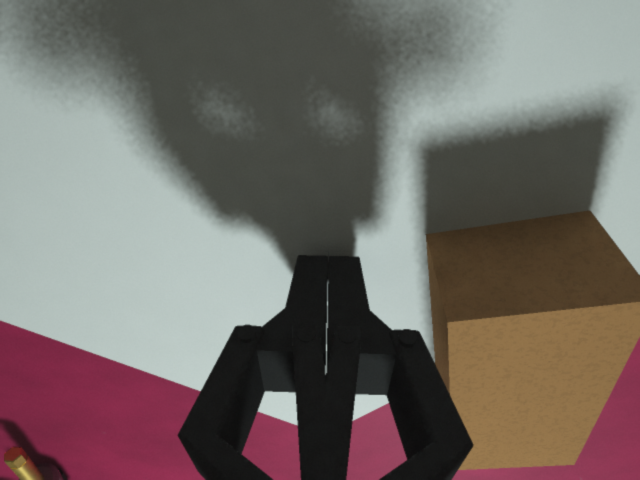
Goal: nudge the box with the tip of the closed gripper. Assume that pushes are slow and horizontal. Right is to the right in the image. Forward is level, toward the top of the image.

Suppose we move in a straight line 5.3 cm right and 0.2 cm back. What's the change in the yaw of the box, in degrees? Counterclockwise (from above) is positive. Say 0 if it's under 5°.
-37

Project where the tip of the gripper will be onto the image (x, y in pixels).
(487, 286)

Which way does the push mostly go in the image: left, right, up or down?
right

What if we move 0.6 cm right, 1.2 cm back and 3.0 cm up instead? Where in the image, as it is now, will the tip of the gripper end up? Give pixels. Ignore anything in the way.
(345, 381)

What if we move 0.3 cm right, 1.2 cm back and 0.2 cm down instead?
(335, 296)
